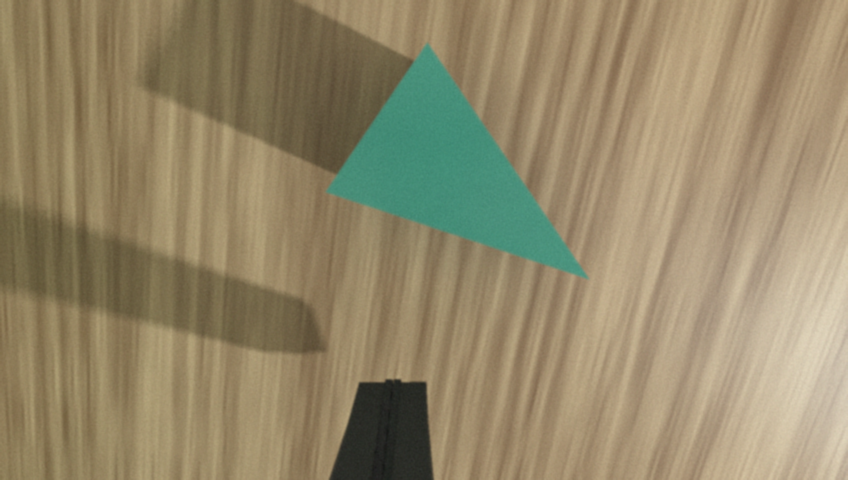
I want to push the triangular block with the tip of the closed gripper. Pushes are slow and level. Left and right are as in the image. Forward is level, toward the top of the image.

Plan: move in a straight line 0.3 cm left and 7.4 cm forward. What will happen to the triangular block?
It slides, and turns clockwise by about 50° (seen from above).

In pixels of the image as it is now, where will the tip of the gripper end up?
[374, 109]
